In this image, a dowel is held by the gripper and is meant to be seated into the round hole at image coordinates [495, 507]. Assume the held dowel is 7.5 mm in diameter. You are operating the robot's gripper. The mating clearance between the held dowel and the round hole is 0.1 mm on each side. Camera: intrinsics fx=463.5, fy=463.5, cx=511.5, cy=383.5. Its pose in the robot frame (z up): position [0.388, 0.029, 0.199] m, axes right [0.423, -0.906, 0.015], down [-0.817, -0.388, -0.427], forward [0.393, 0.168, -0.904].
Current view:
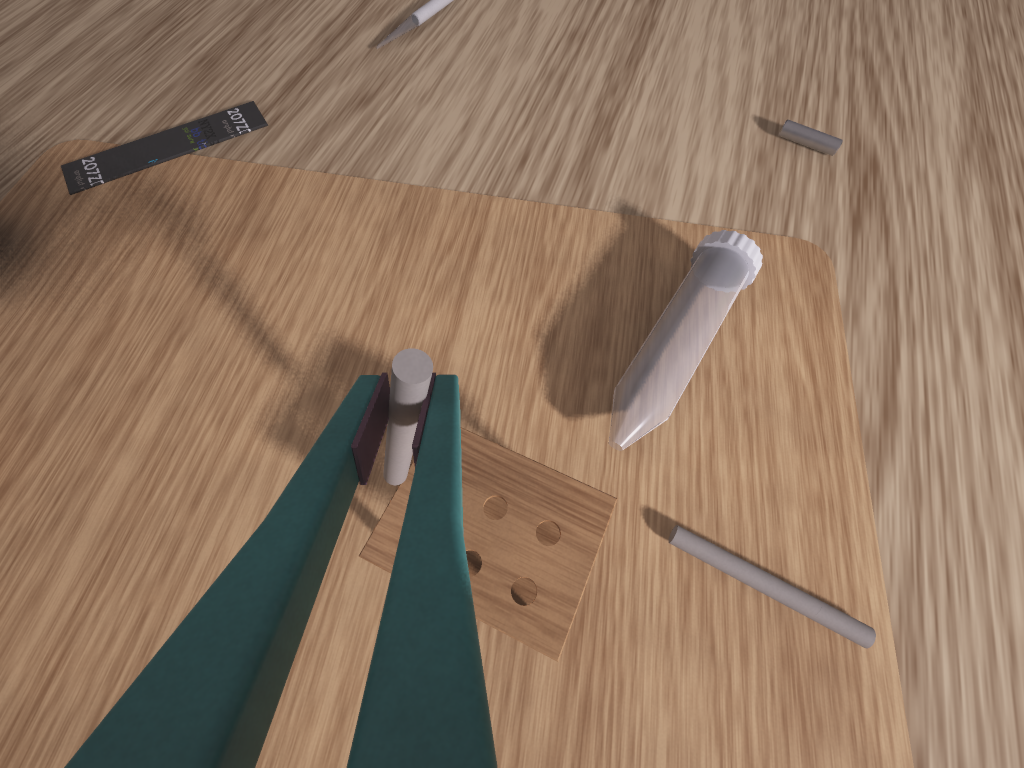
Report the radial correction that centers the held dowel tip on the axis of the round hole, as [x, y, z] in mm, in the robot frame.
[4.4, -33.2, 0.0]

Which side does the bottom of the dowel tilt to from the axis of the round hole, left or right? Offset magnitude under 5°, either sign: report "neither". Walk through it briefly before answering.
Bottom at (395, 473)
50 mm back along its center line: (405, 412)
If it were straight, that would be at (347, 416)
The difference has a component of 54.9 px right
At about 4.48 px/mm, that's 54.9 / 4.48 = 12.3 mm
Its top leans asin(12.3 / 50) = 14° that way, so its bottom points left
Answer: Left

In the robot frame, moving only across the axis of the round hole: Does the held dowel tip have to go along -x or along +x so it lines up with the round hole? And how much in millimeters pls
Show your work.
Move right ≈ 32.0 mm, along [0.42, -0.91, 0.00]
Move toward the bottom of the picture ≈ 10.1 mm, along [-0.91, -0.42, 0.00]
x: 32.0 × 0.42 + 10.1 × -0.91 = 4.2 mm
Answer: 4.2 mm +x

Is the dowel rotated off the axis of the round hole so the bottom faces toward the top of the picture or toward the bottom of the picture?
Down

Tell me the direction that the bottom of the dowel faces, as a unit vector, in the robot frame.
[-0.14, 0.21, -0.97]

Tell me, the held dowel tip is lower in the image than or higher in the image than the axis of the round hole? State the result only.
Higher
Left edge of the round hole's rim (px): (483, 507)
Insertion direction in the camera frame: [-0.02, 0.43, 0.90]
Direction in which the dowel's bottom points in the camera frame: [-0.26, 0.44, 0.86]

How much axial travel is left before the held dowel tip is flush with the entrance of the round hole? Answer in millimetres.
Can't tell exactly from nearly end-on: roughly 0 to 6 mm. A look from the side would settle it.
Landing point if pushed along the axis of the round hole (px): (397, 475)
